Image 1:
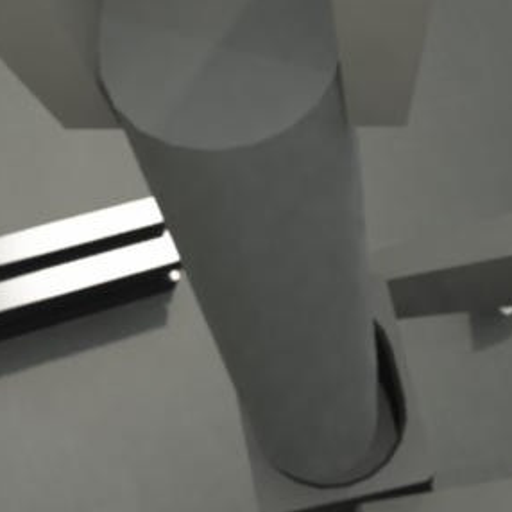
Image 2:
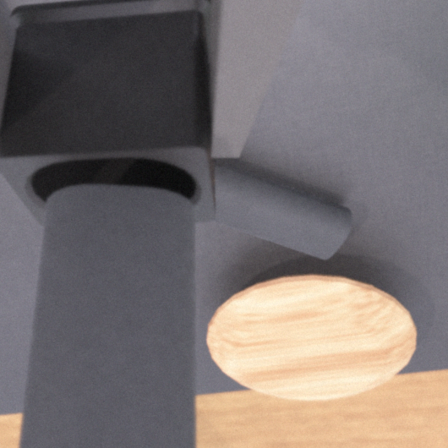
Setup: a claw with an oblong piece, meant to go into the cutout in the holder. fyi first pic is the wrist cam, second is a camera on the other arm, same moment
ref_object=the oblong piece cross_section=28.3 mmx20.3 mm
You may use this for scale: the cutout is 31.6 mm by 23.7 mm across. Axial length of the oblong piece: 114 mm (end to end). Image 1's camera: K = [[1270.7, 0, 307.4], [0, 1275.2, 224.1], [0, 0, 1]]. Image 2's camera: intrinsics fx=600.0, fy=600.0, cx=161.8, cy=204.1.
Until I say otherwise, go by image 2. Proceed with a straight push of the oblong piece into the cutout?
No. Twist the oblong piece 14 degrees counterclockwise, as seen from its rear end. Move the oblong piece 1.7 mm left and 1.3 mm to the near side. Then slide it straight in.
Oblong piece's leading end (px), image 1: [315, 394]
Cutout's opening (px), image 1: [324, 389]
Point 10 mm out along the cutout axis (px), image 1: [321, 371]
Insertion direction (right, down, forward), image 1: [0.06, 0.41, 0.91]
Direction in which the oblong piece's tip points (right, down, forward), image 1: [0.07, 0.41, 0.91]
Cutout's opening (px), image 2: [113, 193]
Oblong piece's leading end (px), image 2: [121, 210]
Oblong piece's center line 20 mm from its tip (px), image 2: [115, 313]
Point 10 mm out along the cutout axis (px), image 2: [110, 241]
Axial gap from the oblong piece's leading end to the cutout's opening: 3.0 mm
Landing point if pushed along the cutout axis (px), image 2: [122, 196]
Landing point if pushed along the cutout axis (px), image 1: [316, 399]
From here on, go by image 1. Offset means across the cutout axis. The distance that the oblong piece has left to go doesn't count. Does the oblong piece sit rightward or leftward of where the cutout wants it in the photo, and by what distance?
Leftward, 1.6 mm
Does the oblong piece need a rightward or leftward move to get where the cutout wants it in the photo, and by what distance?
Rightward, 1.6 mm
